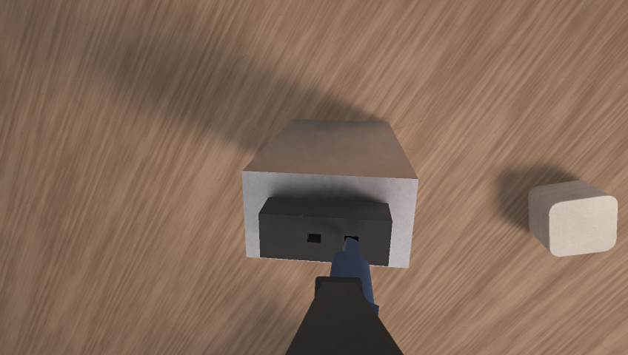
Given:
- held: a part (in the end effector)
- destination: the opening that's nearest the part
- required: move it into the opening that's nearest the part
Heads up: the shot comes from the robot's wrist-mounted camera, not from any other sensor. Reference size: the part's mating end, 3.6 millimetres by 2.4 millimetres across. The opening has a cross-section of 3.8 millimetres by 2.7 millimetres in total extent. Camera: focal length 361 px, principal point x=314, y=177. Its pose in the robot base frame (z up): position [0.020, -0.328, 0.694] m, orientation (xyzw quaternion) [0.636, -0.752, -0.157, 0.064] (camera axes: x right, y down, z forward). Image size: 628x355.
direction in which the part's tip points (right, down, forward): [0.10, -0.32, 0.94]
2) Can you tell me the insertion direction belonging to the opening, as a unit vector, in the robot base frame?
[0.00, 0.00, -1.00]
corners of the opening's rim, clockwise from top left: x=344, y=235, x=358, y=236, x=358, y=245, x=344, y=244
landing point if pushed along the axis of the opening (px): x=351, y=235
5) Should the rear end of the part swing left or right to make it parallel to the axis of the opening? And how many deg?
0°
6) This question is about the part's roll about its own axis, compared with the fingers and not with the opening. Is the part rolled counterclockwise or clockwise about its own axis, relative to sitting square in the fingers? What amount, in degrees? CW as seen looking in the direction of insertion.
19° clockwise
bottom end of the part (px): x=351, y=240
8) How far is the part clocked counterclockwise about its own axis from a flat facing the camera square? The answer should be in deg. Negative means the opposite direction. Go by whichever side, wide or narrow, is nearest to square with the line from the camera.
-21
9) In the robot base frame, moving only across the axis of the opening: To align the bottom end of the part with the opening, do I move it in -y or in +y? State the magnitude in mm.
0 mm
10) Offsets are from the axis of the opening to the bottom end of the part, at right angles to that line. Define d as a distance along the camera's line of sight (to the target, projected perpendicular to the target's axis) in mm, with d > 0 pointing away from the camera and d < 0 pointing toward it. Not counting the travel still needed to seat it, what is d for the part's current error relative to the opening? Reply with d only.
-1
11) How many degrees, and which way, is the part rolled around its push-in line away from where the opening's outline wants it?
19° clockwise.
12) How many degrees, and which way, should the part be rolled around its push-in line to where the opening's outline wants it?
19° counterclockwise.
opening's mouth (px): x=351, y=240
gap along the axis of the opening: 2 mm
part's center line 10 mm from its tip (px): x=351, y=260
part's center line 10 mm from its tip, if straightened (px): x=351, y=260
